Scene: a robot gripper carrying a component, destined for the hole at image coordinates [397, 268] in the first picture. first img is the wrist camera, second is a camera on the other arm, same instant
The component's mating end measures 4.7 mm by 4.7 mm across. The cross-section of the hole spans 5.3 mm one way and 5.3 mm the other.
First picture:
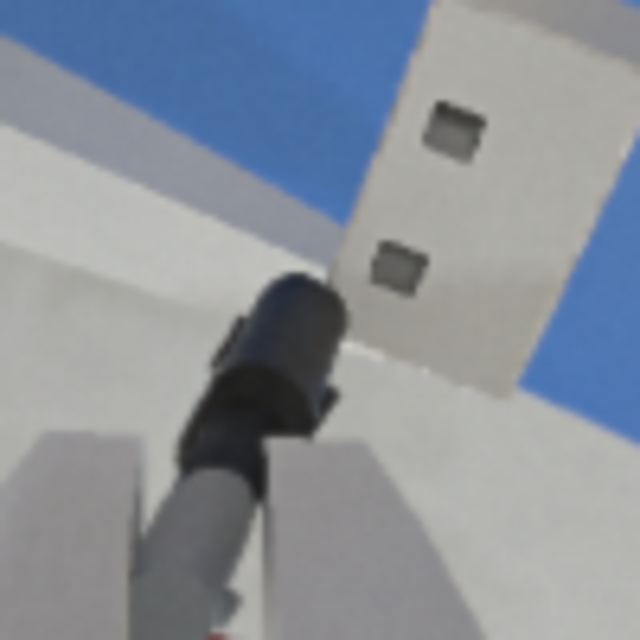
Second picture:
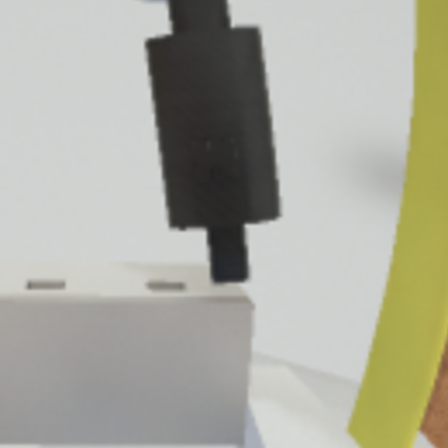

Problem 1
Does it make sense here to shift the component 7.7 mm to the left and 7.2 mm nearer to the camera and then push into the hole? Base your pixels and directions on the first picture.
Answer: Not yet. That move goes the wrong way. Tilt the component's rear end 8° further from the camera, pivoting on its tip. Turn it 10° anticlockwise, as seen from its rear end. Move the component 7.7 mm to the right and 7.2 mm nearer to the camera. Then push it straight in.
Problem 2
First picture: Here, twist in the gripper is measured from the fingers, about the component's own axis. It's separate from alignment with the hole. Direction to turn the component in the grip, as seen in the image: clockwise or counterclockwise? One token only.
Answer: counterclockwise
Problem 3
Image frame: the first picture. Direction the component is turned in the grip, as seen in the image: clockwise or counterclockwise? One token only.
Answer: clockwise
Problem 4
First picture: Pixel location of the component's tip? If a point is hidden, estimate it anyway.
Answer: [299, 311]
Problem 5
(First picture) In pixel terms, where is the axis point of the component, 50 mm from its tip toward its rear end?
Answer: [187, 556]
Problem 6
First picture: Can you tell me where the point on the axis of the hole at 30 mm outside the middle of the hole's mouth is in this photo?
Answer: [344, 428]
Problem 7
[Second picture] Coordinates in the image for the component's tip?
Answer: [231, 278]
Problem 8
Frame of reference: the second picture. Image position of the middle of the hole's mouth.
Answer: [166, 286]
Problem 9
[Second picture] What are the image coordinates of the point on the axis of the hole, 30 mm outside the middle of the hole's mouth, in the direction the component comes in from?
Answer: [172, 57]
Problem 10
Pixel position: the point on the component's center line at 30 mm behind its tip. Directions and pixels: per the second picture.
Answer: [202, 33]
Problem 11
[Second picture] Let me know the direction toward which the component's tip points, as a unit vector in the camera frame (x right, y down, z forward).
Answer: [0.14, 0.96, 0.23]
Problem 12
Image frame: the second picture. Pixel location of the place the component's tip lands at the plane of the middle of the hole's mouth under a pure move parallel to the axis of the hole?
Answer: [230, 300]
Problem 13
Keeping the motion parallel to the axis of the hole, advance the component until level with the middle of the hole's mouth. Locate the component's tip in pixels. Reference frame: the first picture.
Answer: [305, 299]
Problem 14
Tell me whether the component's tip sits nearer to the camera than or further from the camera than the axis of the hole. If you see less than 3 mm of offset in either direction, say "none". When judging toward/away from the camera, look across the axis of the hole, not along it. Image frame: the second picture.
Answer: Nearer
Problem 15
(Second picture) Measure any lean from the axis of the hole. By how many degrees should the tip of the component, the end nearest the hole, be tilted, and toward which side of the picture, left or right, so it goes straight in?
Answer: 8° to the left
